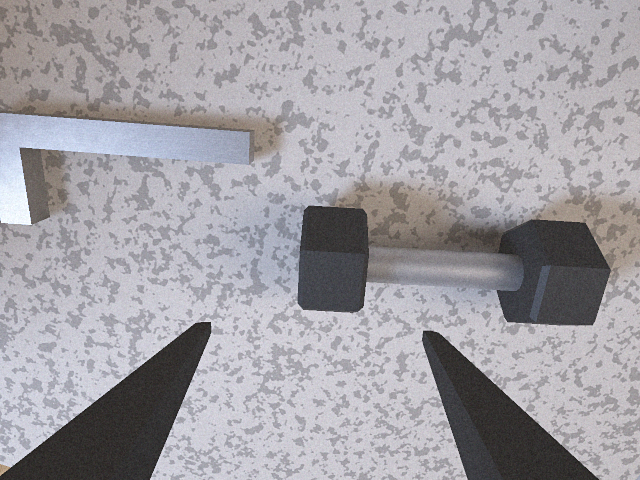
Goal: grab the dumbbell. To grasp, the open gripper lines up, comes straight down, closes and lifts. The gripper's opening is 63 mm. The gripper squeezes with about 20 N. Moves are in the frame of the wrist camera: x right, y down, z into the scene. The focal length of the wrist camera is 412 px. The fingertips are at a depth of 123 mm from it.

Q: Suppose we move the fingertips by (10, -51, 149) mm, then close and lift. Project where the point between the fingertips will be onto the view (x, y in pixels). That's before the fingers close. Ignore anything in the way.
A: (333, 204)

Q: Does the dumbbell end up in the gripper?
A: No.

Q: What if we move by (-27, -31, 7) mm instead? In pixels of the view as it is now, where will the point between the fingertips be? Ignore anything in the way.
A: (231, 227)

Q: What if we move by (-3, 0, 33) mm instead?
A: (310, 311)

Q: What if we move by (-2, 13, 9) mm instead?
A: (311, 364)

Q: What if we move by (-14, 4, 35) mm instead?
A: (280, 319)
